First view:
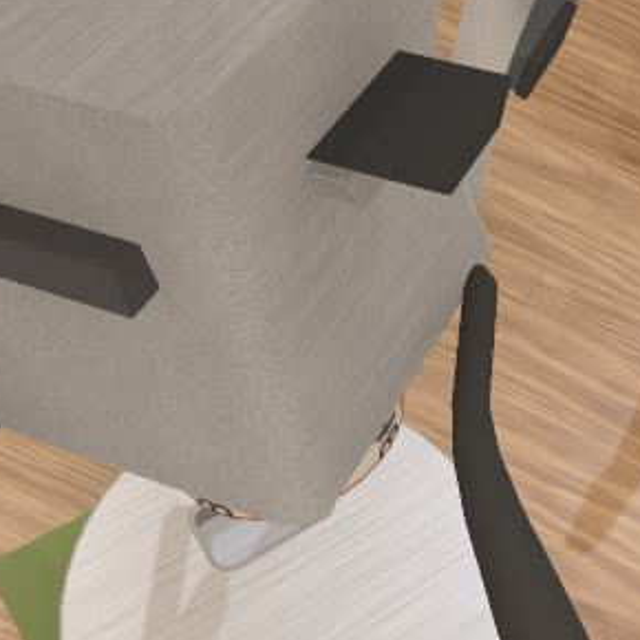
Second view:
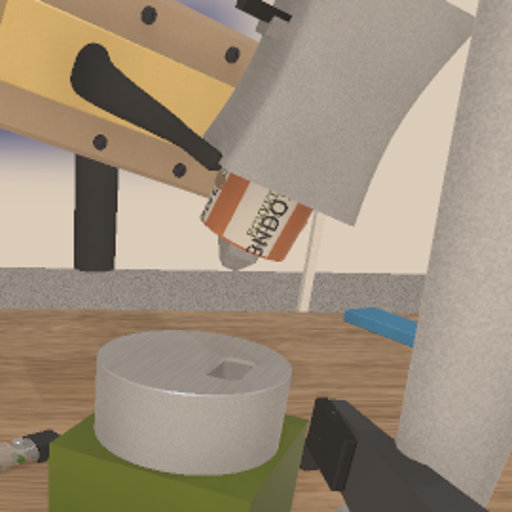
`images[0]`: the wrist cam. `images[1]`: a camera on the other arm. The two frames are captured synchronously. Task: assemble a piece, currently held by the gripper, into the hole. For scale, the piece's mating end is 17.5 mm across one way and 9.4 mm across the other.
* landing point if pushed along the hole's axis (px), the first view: (288, 529)
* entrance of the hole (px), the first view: (263, 509)
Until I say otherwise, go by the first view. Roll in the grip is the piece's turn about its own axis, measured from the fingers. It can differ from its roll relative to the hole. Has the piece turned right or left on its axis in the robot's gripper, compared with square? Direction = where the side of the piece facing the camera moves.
left
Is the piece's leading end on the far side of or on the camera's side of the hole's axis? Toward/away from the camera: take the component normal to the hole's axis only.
camera's side
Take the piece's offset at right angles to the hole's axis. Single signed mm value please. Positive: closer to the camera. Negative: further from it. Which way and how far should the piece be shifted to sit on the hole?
-2.6
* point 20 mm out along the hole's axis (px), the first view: (268, 464)
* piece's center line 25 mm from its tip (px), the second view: (273, 178)
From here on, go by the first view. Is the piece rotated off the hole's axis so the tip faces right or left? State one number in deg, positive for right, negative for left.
15
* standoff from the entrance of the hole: 31.0 mm
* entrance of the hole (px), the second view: (230, 368)
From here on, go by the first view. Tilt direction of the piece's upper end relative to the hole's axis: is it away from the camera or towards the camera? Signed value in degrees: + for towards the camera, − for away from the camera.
-16
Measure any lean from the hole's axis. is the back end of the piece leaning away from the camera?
yes
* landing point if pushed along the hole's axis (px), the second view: (214, 367)
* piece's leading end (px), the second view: (227, 264)
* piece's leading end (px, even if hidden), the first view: (301, 458)
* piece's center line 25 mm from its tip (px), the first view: (258, 319)
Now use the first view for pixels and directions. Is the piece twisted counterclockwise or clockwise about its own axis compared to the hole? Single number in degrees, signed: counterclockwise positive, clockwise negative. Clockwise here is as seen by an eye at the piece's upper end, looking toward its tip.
31
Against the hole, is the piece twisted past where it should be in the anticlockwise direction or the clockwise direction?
anticlockwise
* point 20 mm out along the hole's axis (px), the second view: (239, 303)
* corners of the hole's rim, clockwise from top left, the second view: (204, 373), (225, 357), (254, 363), (235, 380)
